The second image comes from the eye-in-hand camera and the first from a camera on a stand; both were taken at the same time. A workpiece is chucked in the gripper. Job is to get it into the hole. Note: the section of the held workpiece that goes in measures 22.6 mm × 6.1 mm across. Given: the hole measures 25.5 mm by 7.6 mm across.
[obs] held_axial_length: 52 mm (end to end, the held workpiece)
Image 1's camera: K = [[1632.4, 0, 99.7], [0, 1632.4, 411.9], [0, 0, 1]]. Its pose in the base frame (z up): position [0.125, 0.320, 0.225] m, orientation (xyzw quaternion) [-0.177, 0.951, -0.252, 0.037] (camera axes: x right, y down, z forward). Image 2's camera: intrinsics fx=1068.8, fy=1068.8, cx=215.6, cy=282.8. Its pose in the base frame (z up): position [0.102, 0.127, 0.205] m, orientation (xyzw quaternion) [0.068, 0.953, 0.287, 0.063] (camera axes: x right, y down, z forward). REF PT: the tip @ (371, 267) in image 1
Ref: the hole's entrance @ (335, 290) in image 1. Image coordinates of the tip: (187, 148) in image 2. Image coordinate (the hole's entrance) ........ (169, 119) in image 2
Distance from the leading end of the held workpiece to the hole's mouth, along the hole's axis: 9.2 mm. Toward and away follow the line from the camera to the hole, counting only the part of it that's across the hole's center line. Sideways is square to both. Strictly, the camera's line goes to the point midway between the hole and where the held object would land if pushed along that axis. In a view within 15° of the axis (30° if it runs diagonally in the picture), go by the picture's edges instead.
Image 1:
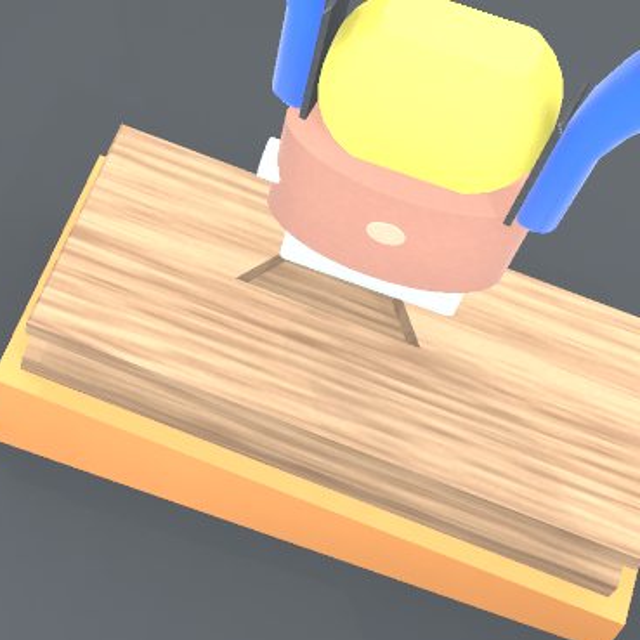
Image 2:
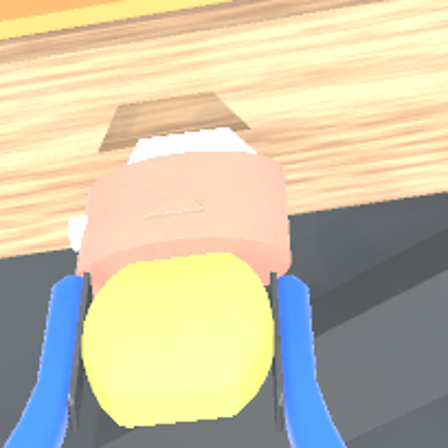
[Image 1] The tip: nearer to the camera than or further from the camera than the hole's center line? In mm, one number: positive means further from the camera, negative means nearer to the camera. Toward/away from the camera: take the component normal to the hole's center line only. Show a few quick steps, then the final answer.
Image 1: tip at (371, 267), hole at (335, 290)
Image 2: tip at (187, 148), hole at (169, 119)
Let g be the gap along the axis, d the offset away from image 1's camera, and s the offset to the right in image 1
s ≈ 3.0 mm
In image 1 it looks 4.4 mm out along the axis: 0.57 g + 0.82 d - 0.01 s = 4.4
In image 2 it looks 4.2 mm out along the axis: 0.41 g - 0.89 d - 0.18 s = 4.2
Solving: g = 9.3 mm, d = -1.0 mm
=> -1.0

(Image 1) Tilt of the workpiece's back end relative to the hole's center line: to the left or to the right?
left

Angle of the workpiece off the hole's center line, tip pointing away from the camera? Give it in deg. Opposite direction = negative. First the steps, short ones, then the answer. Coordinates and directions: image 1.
If it were straight, the workpiece would be seen about 36° from end-on
It's seen about 27° from end-on
Its back end leans 36 - 27 = 9° nearer to the camera, so its tip points further from the camera
=> 9
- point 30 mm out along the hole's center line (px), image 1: (396, 152)
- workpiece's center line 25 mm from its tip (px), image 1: (409, 170)
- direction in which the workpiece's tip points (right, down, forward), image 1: [-0.01, 0.35, 0.94]
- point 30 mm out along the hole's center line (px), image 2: (162, 210)
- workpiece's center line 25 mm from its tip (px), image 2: (182, 254)
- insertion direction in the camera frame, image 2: [-0.01, -0.55, 0.84]
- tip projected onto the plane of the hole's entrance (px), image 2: (188, 123)
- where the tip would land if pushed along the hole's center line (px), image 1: (354, 305)
